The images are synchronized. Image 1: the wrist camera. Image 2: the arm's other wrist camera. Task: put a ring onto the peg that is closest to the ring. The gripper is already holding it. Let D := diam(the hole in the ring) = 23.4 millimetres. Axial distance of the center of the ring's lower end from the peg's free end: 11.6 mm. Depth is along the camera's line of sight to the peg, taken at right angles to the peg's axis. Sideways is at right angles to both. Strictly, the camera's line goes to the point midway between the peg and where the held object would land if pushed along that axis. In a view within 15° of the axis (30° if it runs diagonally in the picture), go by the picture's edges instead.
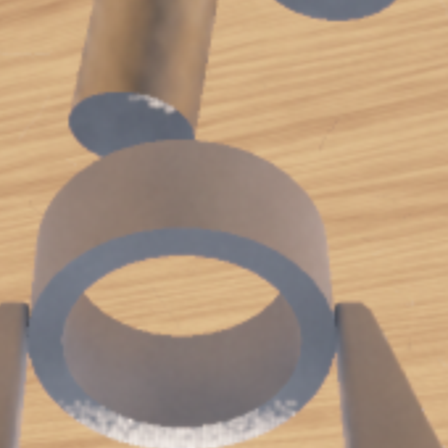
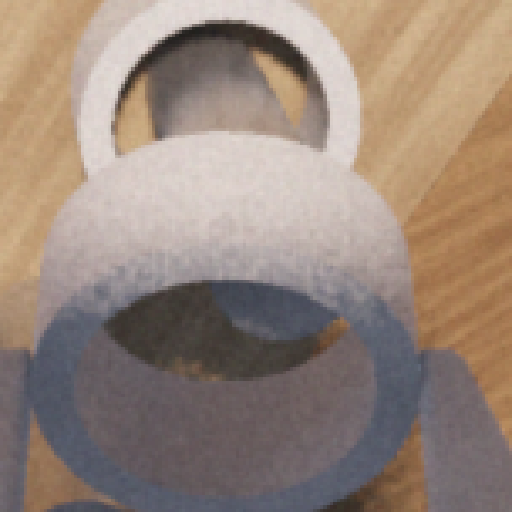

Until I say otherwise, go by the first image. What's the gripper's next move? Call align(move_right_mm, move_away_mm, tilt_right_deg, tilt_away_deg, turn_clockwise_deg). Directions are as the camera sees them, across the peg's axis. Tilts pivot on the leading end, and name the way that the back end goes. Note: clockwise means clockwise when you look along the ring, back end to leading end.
align(-7.4, -3.7, -6, 19, 0)
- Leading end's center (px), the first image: (181, 254)
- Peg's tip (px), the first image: (131, 130)
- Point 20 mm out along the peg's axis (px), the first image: (100, 294)
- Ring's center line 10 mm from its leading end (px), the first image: (181, 320)
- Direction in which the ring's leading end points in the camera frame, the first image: [0.00, -0.68, 0.73]
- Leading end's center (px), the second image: (225, 278)
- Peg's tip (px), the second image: (285, 271)
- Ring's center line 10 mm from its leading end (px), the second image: (225, 361)
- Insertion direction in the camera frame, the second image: [-0.14, -0.41, 0.90]
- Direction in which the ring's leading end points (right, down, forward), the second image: [0.00, -0.68, 0.73]
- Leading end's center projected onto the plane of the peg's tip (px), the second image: (206, 227)
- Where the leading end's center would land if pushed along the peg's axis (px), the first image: (197, 162)
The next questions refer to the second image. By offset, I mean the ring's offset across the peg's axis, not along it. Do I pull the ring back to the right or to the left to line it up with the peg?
right
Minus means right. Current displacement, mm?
4.9 mm
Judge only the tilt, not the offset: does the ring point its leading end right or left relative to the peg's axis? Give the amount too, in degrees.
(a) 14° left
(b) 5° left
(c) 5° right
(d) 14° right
d
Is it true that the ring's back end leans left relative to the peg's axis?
Yes
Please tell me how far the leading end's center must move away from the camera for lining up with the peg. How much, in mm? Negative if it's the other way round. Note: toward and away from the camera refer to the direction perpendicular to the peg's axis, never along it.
+6.7
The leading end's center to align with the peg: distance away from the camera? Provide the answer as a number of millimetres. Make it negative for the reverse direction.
+6.7
